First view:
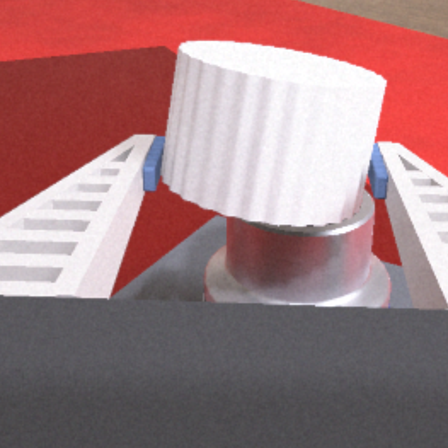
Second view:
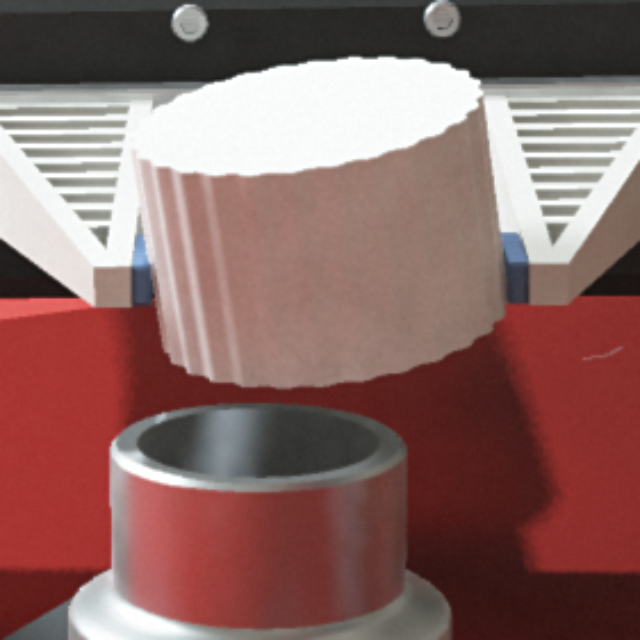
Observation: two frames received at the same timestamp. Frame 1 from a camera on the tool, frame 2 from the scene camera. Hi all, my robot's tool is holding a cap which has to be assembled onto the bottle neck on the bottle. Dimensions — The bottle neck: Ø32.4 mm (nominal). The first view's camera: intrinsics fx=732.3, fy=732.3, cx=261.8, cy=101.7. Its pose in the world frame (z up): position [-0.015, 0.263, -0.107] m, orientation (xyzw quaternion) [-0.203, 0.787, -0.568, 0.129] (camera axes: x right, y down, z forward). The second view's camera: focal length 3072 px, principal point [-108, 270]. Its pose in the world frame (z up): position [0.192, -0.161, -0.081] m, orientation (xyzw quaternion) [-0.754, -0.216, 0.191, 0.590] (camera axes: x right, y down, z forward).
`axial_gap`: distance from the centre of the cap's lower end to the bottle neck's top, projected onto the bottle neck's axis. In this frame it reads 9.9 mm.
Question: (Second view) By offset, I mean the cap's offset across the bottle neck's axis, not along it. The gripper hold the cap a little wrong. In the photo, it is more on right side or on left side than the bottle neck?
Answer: Right side
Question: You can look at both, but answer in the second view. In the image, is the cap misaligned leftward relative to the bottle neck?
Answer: No
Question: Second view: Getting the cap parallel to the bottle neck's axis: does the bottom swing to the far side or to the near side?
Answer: near side
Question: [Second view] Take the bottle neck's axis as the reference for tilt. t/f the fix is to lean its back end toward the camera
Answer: false
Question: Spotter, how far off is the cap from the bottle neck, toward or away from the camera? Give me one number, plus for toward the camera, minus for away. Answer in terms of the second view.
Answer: -15.6 mm
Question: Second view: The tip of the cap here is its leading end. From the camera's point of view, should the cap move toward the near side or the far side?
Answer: Toward the near side.
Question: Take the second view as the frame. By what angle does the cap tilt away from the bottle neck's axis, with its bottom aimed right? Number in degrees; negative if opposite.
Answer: 7.8
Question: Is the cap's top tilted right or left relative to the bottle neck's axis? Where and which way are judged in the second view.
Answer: left
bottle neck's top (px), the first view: [300, 197]
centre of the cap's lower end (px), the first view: [261, 185]
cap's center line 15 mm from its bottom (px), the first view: [274, 111]
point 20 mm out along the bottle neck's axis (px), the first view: [305, 111]
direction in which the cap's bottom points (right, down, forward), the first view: [-0.16, 0.96, 0.21]
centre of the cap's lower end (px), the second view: [334, 318]
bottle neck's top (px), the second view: [257, 441]
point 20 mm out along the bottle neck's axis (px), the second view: [256, 264]
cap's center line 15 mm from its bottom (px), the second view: [316, 195]
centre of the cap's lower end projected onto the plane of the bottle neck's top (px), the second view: [334, 402]
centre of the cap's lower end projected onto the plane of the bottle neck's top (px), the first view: [259, 230]
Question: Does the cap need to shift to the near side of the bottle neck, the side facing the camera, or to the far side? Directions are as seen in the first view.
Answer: far
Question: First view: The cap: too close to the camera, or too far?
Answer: Too close
